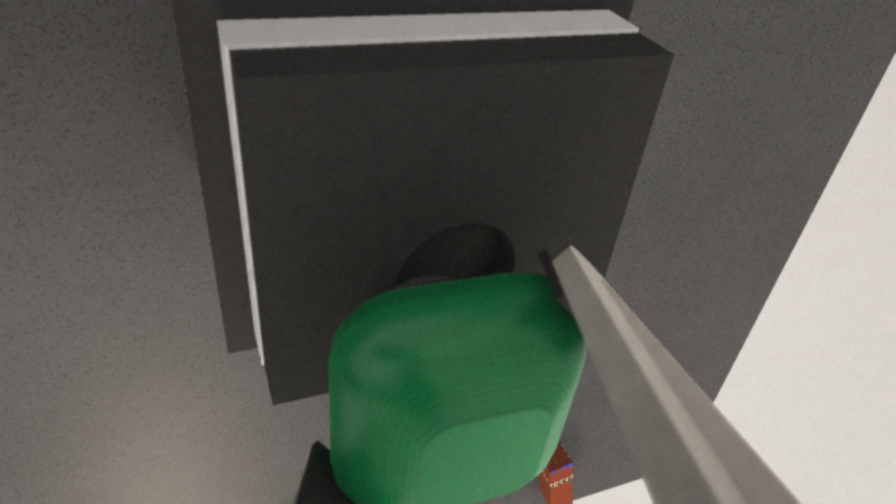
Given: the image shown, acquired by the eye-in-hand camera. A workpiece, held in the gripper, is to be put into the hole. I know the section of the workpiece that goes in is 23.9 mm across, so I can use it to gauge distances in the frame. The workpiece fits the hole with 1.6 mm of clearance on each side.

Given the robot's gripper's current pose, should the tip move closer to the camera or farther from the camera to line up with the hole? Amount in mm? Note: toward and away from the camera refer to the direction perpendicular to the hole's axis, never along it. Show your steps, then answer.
Tip at (421, 316), hole at (457, 276)
Gap along the axis ≈ 2.5 mm
Pushed straight in, it lands at (417, 309)
Its miss has a component of 9.9 px farther from the camera
Scale that way ≈ 3.24 px/mm
Offset = 9.9 / 3.24 = 3.1 mm
=> Closer, 3.1 mm
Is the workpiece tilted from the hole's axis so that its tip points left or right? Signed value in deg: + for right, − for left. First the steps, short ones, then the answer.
Tip at (421, 316)
30 mm back along its center line: (470, 432)
If it were straight, that would be at (476, 429)
The difference has a component of 6.7 px left
At about 5.64 px/mm, that's 6.7 / 5.64 = 1.2 mm
Its rear end leans asin(1.2 / 30) = 2° that way, so its tip points right
=> 2
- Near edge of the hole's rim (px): (436, 233)
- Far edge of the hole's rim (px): (475, 313)
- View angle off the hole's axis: 46°
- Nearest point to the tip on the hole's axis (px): (461, 283)
